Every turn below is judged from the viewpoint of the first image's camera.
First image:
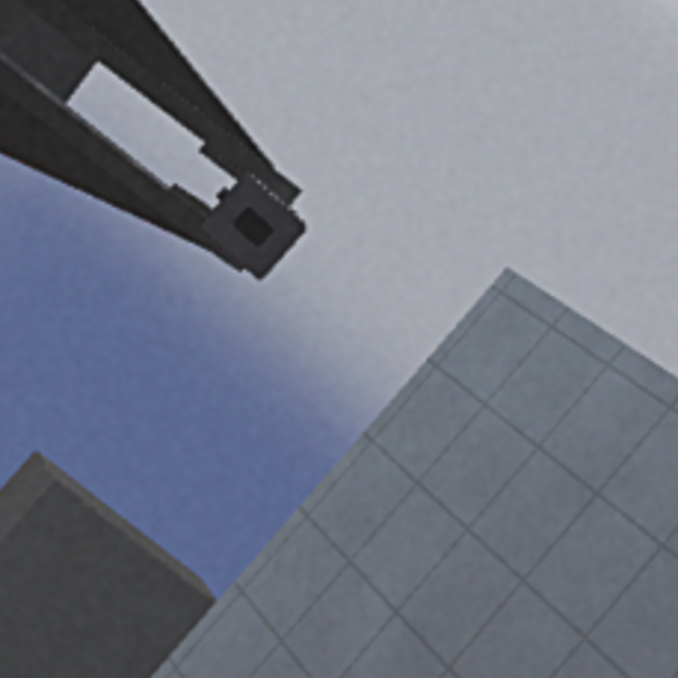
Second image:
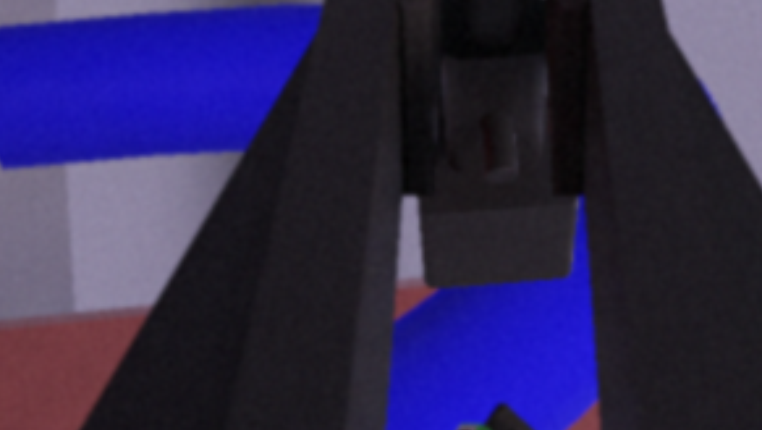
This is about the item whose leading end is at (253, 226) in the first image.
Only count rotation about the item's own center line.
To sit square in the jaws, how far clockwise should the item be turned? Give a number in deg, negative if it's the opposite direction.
-5
